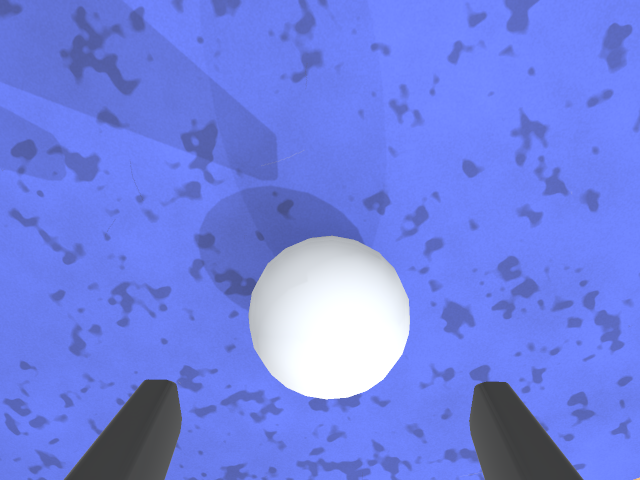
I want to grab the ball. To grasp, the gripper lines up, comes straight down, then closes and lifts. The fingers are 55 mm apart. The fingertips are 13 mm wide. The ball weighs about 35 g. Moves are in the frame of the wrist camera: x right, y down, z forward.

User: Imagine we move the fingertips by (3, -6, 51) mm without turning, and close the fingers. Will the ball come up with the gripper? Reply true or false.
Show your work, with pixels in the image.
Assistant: Open fingertips: (239, 322) and (426, 323)
Their height above the table: 29 mm
Way in: clear.
The fingers overlap it by 19 mm from their tips.
Width at the pads: 46 mm
Once gripped, the pads press on it about 10° from head-on.
Weight: about 35 g
Center of mass: (329, 315), 0 mm horizontally from the middle of where it's gripped
The pads can hold that.
Answer: true
